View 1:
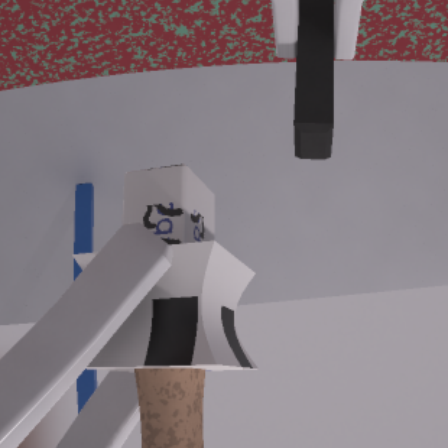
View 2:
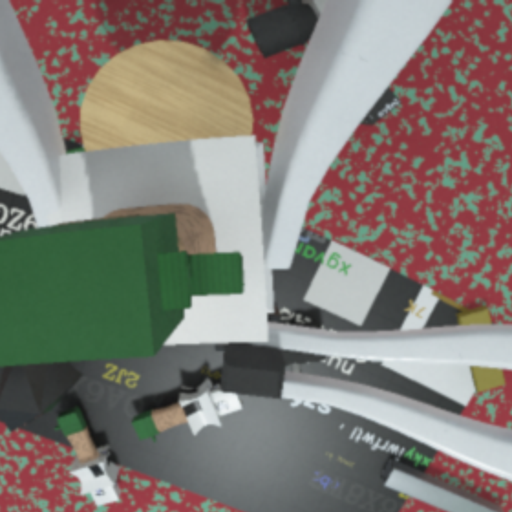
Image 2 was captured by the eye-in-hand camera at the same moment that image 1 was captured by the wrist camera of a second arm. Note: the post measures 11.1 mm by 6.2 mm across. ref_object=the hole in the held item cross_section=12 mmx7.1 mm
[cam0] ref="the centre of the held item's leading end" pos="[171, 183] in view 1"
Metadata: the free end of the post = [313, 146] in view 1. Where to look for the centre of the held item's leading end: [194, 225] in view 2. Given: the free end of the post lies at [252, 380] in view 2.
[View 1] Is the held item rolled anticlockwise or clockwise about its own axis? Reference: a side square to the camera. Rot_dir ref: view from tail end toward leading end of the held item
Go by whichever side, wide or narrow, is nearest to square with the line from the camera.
anticlockwise
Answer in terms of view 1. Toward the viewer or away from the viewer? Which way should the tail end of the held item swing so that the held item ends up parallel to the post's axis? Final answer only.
toward
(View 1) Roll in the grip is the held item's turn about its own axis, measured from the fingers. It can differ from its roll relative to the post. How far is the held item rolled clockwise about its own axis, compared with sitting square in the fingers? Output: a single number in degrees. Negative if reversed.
-5
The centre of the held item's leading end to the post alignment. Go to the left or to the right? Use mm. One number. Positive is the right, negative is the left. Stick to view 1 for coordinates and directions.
23.9
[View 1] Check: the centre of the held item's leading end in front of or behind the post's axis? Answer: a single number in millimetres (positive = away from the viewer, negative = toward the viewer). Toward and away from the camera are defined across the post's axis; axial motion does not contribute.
16.1
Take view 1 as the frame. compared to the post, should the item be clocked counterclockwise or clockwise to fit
clockwise
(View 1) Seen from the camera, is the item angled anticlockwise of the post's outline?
Yes
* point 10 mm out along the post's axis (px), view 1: [311, 202]
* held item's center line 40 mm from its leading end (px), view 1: [171, 403]
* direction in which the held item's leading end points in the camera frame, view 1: [-0.04, -0.98, 0.20]
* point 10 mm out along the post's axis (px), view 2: [254, 394]
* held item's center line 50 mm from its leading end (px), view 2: [123, 262]
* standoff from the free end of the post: 1.2 mm
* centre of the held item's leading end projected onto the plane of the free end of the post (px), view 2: [194, 225]
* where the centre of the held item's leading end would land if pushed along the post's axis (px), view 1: [172, 177]
